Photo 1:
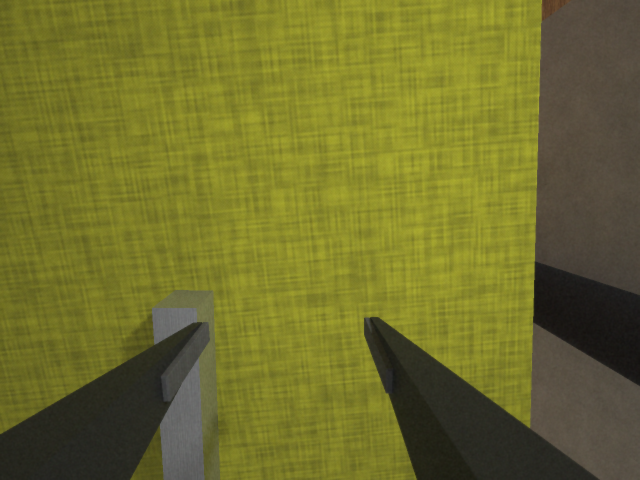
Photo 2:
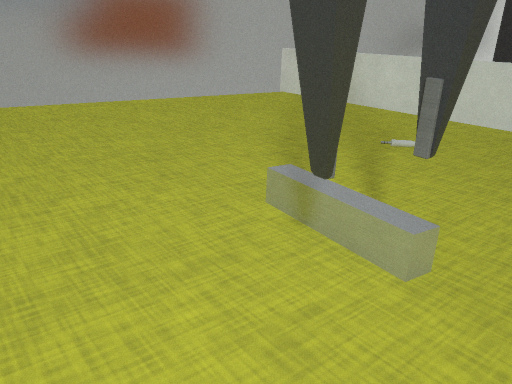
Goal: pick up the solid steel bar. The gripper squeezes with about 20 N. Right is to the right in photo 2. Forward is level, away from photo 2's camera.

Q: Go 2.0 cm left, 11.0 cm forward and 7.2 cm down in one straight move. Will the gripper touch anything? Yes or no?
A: Yes
